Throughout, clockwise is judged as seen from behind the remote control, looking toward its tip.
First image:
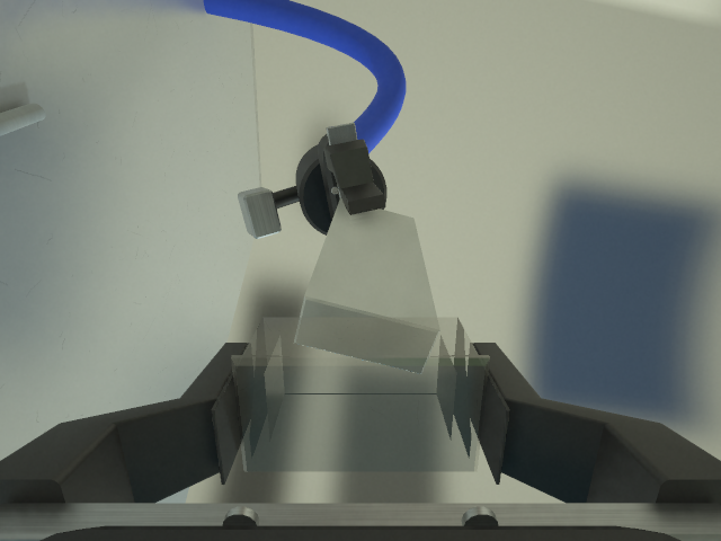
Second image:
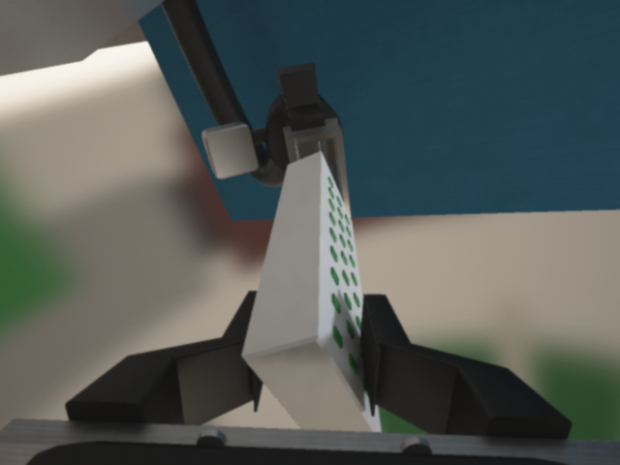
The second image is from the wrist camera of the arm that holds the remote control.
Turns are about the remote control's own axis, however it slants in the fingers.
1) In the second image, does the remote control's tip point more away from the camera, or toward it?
Away
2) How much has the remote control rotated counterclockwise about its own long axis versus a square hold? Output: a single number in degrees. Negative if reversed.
+24
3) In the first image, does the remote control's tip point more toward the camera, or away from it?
Toward
